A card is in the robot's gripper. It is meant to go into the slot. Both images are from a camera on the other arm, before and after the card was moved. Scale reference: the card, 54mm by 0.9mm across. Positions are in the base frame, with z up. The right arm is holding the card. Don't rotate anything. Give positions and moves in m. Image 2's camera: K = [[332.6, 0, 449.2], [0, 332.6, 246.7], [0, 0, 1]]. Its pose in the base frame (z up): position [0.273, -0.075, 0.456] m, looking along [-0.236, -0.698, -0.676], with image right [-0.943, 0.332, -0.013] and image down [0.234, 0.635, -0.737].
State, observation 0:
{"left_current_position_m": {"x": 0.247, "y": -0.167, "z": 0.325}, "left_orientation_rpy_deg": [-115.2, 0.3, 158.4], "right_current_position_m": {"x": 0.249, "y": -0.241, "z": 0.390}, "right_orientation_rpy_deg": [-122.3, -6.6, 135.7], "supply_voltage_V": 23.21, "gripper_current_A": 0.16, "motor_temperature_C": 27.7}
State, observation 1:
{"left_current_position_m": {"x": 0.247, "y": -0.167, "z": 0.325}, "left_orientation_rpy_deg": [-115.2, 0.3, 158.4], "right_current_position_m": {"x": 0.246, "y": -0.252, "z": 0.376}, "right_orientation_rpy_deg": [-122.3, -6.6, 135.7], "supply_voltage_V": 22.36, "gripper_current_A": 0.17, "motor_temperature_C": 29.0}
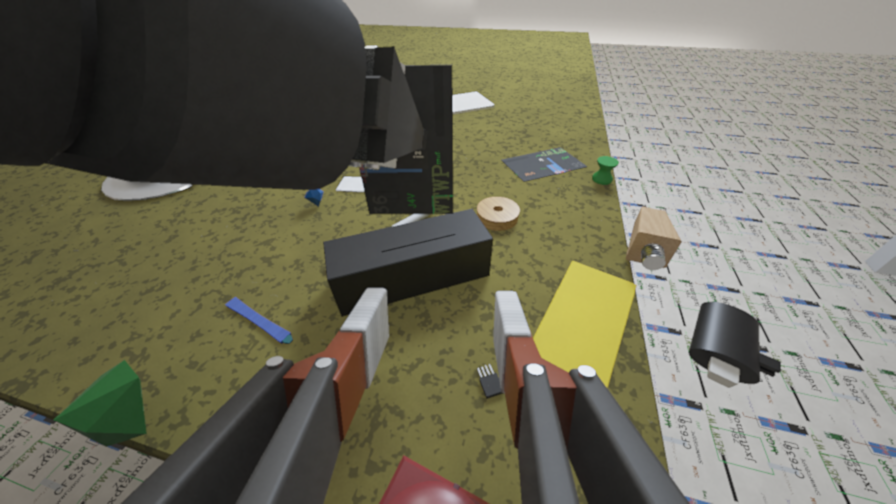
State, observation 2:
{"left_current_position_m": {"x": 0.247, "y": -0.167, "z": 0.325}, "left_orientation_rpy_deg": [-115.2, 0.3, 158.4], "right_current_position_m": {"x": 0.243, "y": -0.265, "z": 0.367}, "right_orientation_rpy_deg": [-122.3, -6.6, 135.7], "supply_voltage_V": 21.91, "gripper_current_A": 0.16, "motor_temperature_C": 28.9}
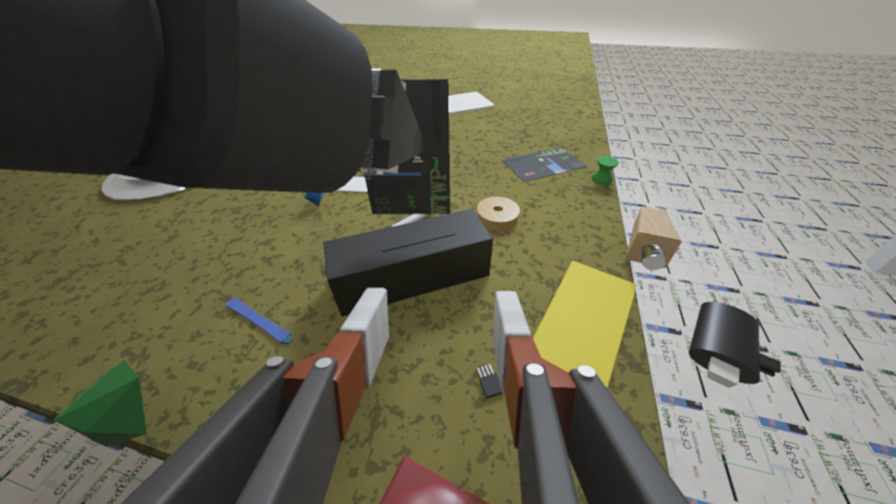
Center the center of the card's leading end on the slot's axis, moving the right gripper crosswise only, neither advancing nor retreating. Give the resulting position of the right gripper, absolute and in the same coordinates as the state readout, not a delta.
{"x": 0.241, "y": -0.257, "z": 0.367}
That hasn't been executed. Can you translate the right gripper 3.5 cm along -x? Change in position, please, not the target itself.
{"x": -0.035, "y": 0.000, "z": 0.000}
